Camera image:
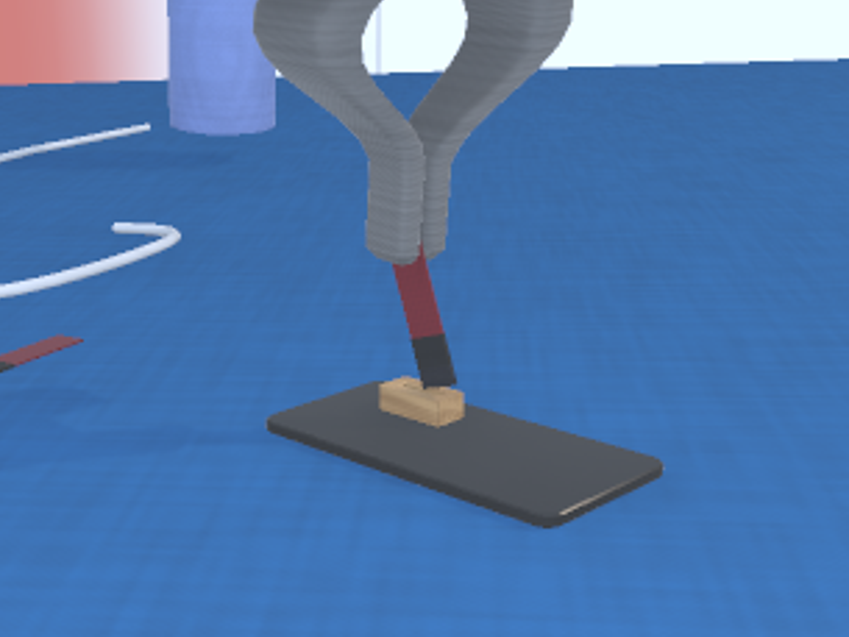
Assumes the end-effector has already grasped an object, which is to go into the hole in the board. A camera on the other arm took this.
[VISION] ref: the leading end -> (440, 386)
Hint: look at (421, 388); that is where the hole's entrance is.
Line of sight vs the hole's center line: 72°
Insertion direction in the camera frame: [0.04, 0.93, 0.37]
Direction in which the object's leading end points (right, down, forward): [0.26, 0.95, 0.14]
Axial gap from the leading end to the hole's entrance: 2 mm
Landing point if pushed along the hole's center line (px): (440, 394)
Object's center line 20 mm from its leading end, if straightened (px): (441, 284)
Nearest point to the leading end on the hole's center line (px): (421, 381)

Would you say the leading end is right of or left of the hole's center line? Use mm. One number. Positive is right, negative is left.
4

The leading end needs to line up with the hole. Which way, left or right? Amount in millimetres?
Left, 4 mm

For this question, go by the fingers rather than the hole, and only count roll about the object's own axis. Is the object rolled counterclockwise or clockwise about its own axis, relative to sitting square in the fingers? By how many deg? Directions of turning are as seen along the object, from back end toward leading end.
Can't tell exactly from this view: somewhere between 13° clockwise and 15° counterclockwise. I'd look again from closer, or from another side.

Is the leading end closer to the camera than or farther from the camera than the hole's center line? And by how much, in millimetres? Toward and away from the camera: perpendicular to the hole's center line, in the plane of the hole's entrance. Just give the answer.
Closer, 3 mm

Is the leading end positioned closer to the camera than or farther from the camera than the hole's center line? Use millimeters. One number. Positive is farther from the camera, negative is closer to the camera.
-3

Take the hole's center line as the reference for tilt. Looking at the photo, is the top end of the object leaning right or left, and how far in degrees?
Left, 14°

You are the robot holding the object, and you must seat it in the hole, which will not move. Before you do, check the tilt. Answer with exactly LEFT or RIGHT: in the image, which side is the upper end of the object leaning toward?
LEFT

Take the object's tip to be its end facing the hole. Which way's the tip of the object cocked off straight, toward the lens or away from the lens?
Toward

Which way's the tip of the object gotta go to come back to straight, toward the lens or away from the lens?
Away

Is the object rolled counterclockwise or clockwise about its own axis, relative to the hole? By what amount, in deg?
Unclear from this view: somewhere between 15° clockwise and 14° counterclockwise. I'd look again from closer, or from another side.
